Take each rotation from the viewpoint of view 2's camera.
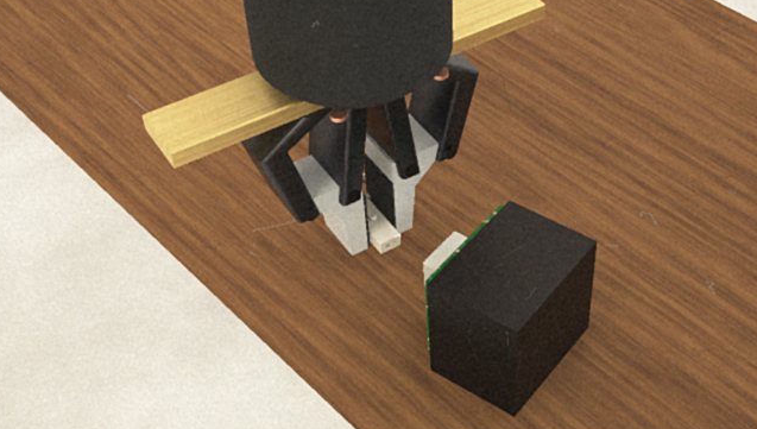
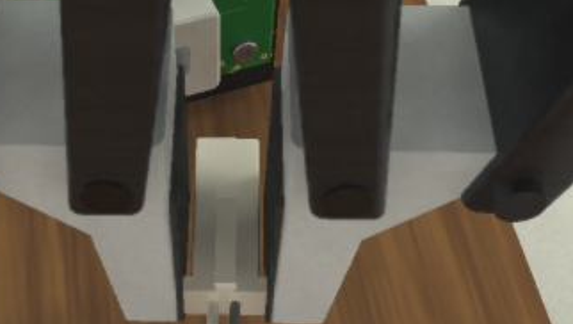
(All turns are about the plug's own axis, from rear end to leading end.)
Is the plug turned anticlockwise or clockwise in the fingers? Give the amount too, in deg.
0°
